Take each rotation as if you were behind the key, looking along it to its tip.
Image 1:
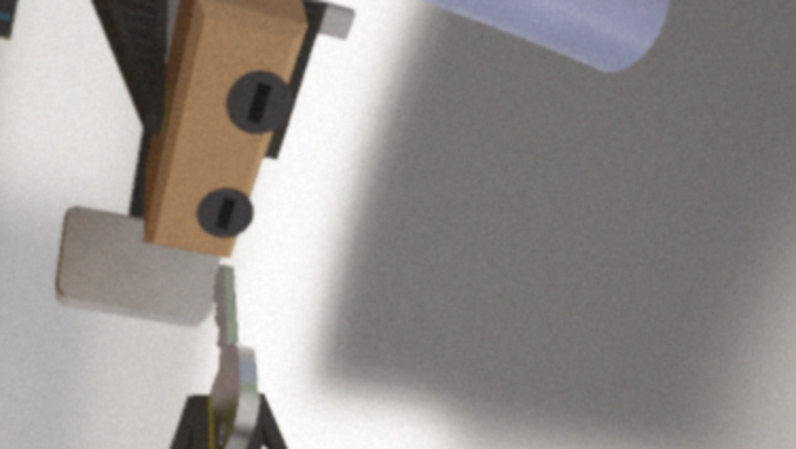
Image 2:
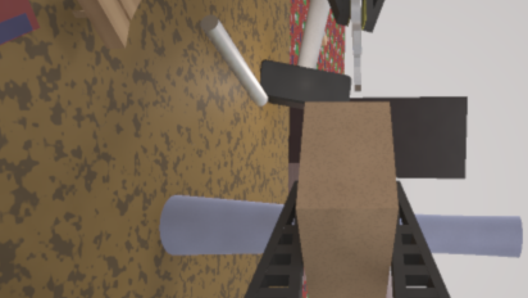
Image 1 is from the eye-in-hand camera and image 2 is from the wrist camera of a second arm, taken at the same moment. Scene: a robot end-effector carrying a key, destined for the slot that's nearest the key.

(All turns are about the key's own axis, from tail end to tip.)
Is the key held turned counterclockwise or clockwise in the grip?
clockwise
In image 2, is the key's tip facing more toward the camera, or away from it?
toward
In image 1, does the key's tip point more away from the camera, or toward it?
away
